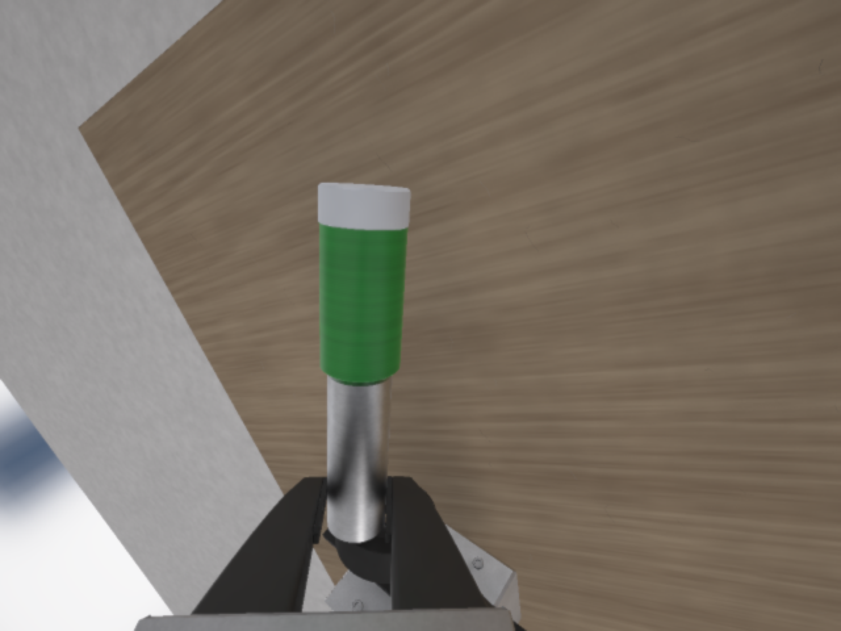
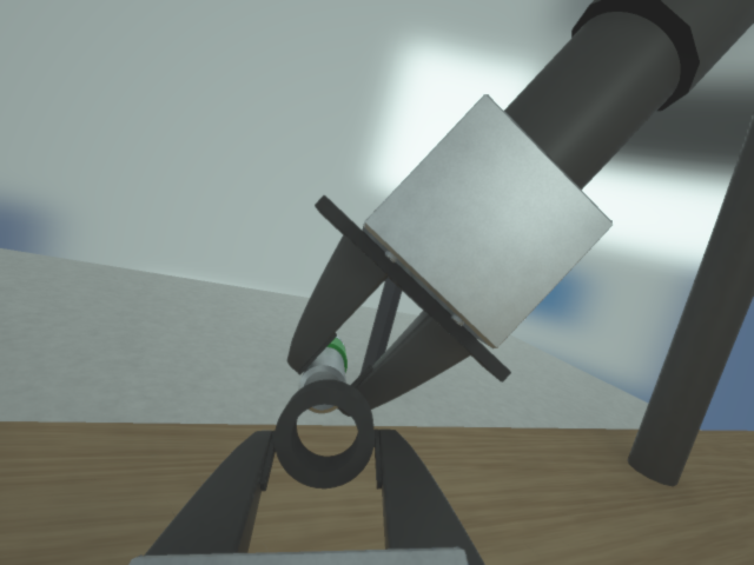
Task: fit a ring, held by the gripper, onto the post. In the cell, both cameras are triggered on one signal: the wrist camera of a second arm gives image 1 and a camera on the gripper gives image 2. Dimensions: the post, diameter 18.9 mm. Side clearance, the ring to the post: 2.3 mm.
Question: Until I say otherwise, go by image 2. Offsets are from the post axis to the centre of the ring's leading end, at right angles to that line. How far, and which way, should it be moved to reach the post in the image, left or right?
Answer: 3.1 mm left

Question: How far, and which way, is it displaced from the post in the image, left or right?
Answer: 3.1 mm right

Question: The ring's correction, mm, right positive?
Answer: -3.1 mm

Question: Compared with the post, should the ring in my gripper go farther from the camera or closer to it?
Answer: It should go closer to the camera.

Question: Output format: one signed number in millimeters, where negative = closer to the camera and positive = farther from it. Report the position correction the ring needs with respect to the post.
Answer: -12.7

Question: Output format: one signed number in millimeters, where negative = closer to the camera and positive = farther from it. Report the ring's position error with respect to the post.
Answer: 12.7

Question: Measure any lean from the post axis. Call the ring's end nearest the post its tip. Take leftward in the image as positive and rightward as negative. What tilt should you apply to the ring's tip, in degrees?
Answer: 4°

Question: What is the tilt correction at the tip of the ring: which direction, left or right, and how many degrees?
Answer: Left, 4°

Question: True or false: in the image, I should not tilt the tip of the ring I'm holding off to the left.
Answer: False
